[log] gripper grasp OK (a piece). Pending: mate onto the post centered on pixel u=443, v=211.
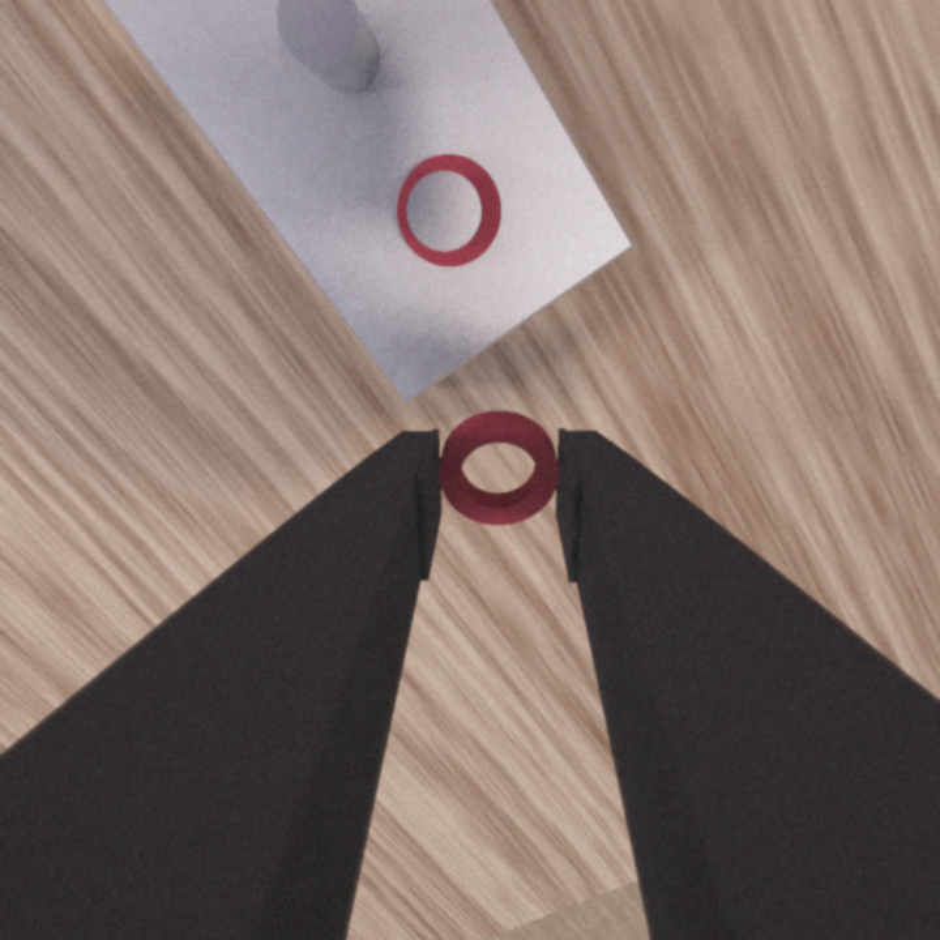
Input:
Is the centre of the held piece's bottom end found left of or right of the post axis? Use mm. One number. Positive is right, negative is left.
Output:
10.2

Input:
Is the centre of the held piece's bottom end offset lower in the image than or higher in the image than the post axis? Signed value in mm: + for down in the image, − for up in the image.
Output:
42.7

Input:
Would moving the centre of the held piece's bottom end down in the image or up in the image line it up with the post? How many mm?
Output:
Up, 42.7 mm

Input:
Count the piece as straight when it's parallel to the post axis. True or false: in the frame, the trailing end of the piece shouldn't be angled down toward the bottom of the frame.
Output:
True

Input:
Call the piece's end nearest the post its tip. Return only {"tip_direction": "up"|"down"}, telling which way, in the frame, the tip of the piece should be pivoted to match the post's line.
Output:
{"tip_direction": "down"}

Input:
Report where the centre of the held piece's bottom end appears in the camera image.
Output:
[498, 461]

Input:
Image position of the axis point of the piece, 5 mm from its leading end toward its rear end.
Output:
[498, 475]

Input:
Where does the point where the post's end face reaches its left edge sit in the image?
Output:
[406, 211]

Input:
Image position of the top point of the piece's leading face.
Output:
[499, 409]

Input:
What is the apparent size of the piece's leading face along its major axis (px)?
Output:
115 px

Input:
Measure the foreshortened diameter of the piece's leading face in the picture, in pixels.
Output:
99 px

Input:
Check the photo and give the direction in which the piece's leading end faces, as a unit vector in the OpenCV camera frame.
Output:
[0.03, -0.50, 0.86]

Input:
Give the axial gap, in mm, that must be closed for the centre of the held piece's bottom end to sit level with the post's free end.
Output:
Hard to tell from nearly end-on: probably 7 to 20 mm. A side view would help.

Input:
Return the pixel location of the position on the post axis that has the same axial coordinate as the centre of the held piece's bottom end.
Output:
[440, 211]

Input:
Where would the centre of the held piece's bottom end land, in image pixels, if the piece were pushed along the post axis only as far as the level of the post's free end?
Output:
[497, 443]
